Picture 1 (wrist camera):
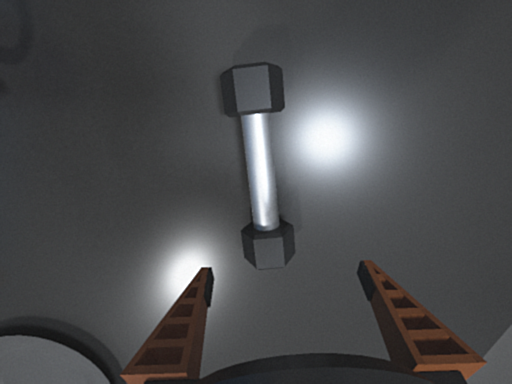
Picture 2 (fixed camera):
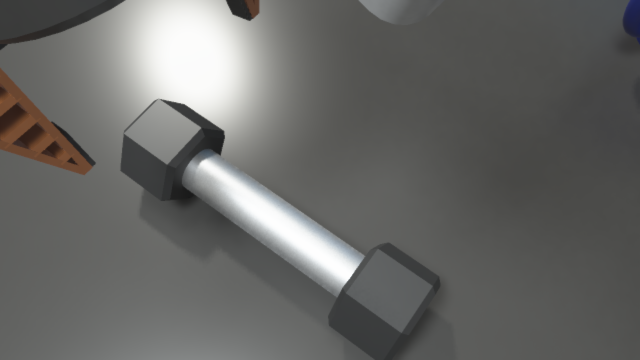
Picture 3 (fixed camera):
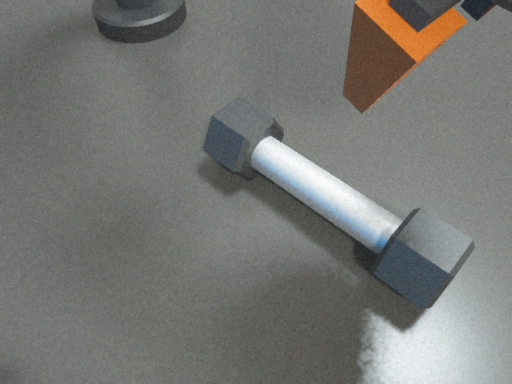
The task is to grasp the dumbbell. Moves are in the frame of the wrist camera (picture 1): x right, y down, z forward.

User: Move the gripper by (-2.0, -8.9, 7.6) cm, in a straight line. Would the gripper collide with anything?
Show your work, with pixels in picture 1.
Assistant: Path of the gripper's tip: (285, 269) to (248, 129)
Height above the table: 13.0 cm to 3.2 cm
Nothing is in the way.
Answer: No.
